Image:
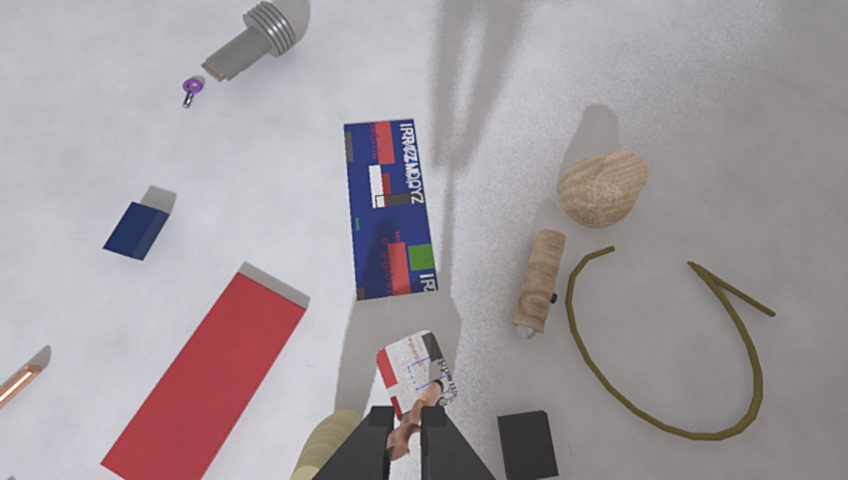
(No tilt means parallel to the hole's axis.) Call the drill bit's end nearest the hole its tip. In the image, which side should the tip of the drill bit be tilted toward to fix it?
Left
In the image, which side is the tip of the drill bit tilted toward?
Right
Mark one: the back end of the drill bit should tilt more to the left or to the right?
right
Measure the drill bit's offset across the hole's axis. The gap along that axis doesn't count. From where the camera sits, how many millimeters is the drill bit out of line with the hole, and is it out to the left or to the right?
2 mm, to the left
